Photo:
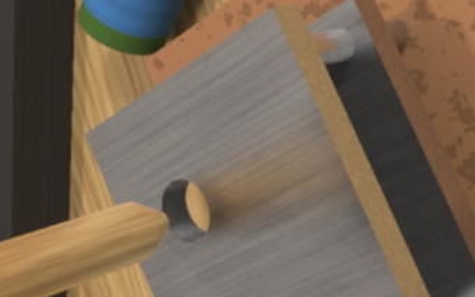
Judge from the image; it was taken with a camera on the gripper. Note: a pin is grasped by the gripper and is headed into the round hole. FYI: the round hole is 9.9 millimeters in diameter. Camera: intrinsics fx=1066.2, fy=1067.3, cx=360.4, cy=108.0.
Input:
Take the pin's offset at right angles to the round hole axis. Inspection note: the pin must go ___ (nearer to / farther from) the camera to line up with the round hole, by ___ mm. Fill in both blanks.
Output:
Nearer to, 3 mm
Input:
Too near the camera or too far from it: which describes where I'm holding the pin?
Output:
Too far from it.
